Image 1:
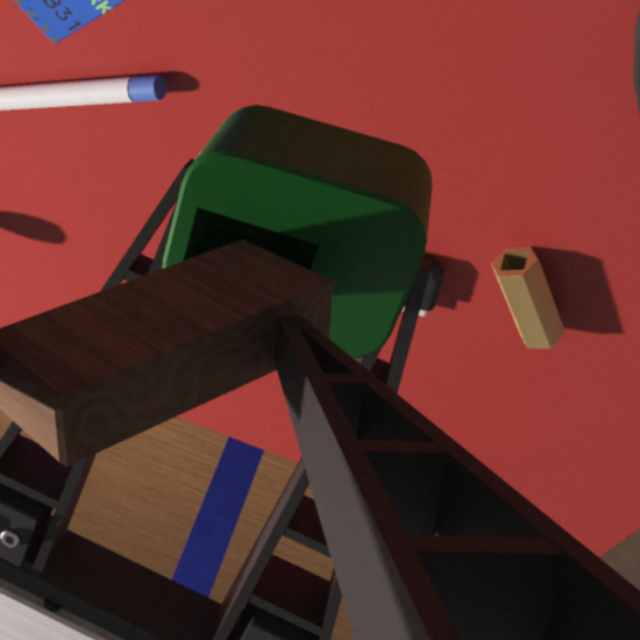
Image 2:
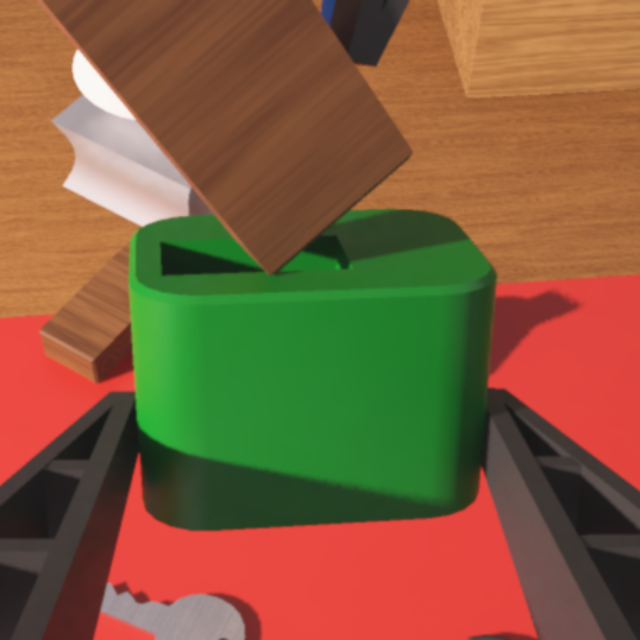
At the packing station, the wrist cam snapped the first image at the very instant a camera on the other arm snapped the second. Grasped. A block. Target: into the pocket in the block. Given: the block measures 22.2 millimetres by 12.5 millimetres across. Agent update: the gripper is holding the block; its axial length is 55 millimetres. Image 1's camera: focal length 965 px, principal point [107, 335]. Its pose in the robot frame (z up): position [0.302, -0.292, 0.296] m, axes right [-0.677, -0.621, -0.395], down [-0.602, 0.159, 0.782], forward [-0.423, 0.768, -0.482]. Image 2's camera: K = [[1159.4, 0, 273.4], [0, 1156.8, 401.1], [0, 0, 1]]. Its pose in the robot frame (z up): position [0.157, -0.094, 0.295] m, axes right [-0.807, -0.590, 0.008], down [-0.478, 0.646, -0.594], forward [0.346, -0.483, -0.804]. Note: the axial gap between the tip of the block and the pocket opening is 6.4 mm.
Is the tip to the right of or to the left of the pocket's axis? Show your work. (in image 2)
Tip at [325, 203], pocket at [253, 254]
Gap along the axis ≈ 6.4 mm
Pushed straight in, it lands at [324, 253]
Its miss has a component of 71.3 px to the right
Scale that way ≈ 8.03 px/mm
Offset = 71.3 / 8.03 = 8.9 mm
=> Right
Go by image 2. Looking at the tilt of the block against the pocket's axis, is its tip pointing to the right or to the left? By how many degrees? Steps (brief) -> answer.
Tip at [325, 203]
20 mm back along its center line: [230, 76]
If it were straight, that would be at [327, 33]
The difference has a component of 97.5 px to the left
At about 8.79 px/mm, that's 97.5 / 8.79 = 11.1 mm
Its rear end leans asin(11.1 / 20) = 34° that way, so its tip points to the right
=> Right, 34°
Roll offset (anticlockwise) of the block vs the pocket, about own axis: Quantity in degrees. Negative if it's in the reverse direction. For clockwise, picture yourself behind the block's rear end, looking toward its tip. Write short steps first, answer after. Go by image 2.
Across its tip, its midline runs from [261, 258] to [389, 147]
Matched to the pocket, that would run from [257, 250] to [395, 154]
So it's rolled about 13° anticlockwise
=> +13
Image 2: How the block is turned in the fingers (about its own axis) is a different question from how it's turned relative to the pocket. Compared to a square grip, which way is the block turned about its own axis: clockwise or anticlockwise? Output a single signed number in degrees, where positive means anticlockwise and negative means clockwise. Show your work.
Across its tip, its midline runs from [261, 258] to [389, 147]
Square in the fingers, that would run from [259, 255] to [392, 150]
So it's rolled about 6° anticlockwise
=> +6
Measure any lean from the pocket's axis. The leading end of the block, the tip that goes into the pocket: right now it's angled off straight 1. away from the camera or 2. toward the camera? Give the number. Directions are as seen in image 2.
1
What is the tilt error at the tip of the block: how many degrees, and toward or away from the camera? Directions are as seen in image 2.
16° away from the camera
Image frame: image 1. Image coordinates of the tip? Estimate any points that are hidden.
[287, 290]
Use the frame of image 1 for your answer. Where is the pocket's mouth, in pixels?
[247, 257]
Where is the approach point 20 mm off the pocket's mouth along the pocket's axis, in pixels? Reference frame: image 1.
[224, 305]
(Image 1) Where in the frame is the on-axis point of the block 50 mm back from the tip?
[49, 387]
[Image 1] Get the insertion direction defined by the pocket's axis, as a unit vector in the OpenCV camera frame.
[0.31, -0.46, 0.83]
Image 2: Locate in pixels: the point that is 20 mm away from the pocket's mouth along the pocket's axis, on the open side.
[251, 91]
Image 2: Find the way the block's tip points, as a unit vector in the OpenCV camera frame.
[0.56, 0.62, 0.55]
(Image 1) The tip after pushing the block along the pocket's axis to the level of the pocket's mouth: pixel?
[293, 275]
